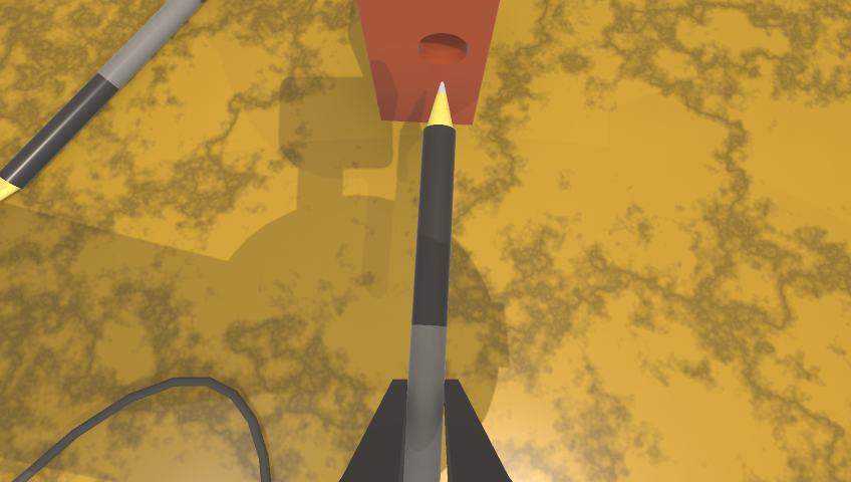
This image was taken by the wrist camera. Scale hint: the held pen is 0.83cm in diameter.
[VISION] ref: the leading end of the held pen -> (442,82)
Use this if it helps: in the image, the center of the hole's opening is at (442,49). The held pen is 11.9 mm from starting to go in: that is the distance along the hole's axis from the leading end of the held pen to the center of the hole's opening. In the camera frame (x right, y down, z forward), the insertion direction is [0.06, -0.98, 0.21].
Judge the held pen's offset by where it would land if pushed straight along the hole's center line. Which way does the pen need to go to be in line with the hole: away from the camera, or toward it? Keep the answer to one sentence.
It needs to go away from the camera.
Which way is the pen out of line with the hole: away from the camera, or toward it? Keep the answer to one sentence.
It is out of line toward the camera.
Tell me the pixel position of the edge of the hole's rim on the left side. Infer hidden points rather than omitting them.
(417,48)
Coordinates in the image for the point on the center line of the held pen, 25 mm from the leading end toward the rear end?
(437,174)
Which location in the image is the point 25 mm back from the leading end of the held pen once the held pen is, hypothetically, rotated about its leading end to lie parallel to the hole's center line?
(437,174)
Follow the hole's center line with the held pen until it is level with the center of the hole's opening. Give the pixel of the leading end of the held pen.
(444,41)
